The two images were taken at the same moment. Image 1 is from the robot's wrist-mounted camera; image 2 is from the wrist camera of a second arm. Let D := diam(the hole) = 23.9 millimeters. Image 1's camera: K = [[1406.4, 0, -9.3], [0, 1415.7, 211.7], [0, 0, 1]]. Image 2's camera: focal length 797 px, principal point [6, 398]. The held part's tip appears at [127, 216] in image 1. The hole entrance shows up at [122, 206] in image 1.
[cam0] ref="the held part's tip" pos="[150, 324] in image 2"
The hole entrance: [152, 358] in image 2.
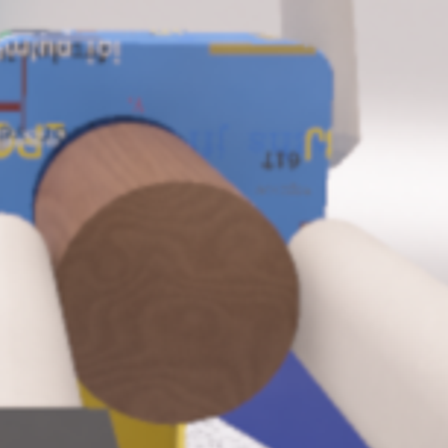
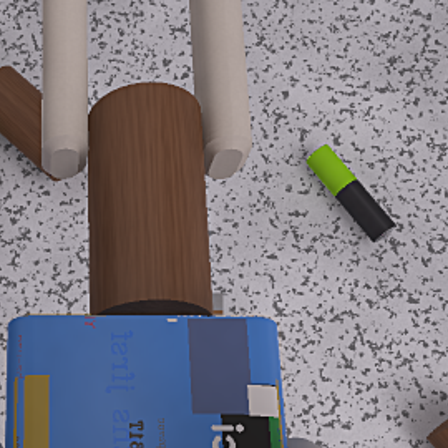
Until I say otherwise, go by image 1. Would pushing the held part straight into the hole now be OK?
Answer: Yes. It's lined up and straight, so slide it straight in.
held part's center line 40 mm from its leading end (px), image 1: [168, 290]
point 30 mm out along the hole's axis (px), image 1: [148, 253]
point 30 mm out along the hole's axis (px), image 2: [147, 217]
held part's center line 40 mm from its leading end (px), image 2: [144, 144]
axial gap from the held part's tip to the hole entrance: 0.70 cm
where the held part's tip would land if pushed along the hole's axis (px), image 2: [152, 359]
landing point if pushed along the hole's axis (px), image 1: [122, 207]
